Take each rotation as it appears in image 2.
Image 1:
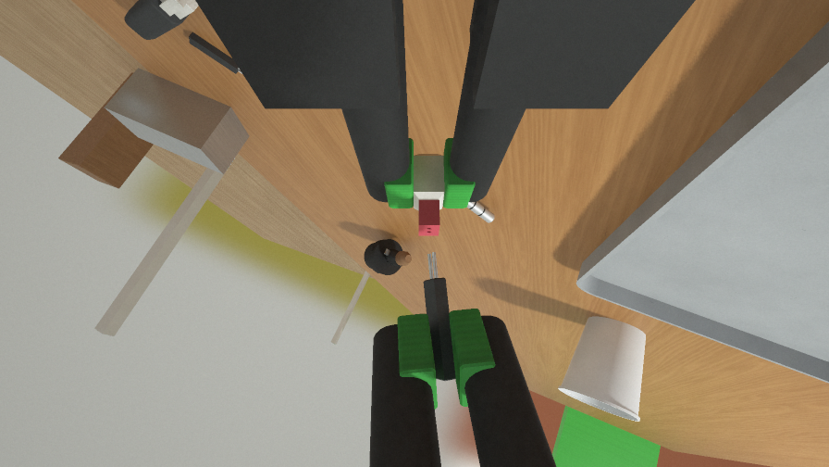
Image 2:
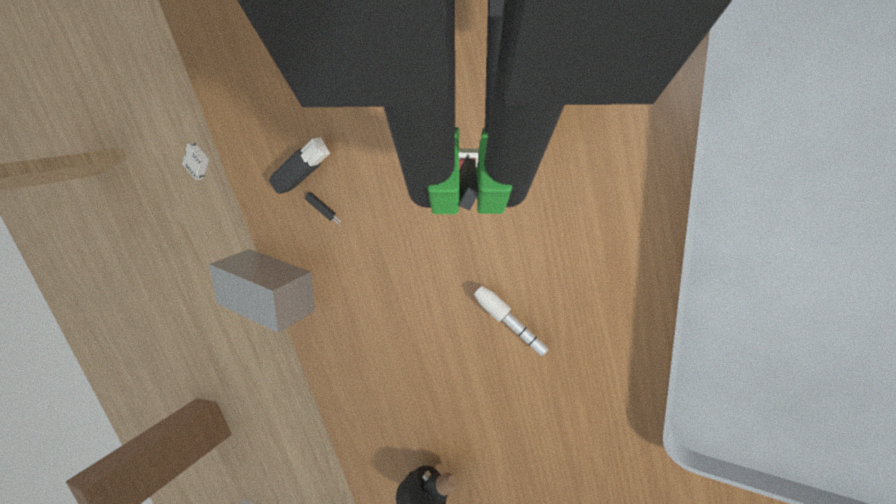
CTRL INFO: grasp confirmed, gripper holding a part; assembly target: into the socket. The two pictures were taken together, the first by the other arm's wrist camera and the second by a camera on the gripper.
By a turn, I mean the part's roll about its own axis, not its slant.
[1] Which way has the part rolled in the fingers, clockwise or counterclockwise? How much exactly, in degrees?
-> clockwise, 25°
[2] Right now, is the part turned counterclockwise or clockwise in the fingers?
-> clockwise
